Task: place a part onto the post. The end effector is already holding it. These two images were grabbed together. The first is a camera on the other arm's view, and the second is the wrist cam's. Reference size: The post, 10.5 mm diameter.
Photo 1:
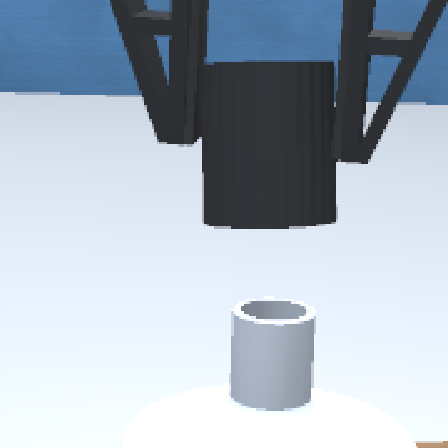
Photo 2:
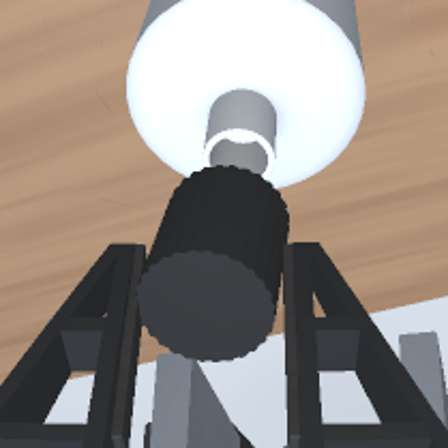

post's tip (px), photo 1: (274, 309)
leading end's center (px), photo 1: (270, 221)
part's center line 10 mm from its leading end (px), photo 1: (268, 141)
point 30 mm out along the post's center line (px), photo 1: (283, 75)
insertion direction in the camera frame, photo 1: [-0.03, 0.98, 0.17]
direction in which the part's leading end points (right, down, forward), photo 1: [0.02, 1.00, 0.05]
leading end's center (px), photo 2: (228, 218)
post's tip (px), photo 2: (238, 160)
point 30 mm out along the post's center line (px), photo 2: (224, 306)
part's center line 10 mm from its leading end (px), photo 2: (217, 261)
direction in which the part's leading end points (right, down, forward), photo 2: [0.08, -0.60, 0.80]
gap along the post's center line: 11.8 mm
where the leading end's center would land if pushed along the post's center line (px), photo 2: (233, 168)
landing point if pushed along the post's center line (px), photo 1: (266, 312)

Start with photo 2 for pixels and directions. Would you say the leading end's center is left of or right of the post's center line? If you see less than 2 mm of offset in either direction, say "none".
none

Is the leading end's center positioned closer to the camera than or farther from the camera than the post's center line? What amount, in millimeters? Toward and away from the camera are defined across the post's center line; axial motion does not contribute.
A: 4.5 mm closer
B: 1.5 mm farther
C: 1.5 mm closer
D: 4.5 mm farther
B

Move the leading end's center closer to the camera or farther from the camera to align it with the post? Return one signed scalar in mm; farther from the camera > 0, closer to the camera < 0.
-1.5

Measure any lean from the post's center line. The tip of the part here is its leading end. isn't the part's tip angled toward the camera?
no

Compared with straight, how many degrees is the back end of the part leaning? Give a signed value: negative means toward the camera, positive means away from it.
-6°

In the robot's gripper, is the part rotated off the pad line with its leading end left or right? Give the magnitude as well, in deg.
7 degrees right

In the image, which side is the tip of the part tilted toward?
Right

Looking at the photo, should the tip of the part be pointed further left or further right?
It should be pointed further left.
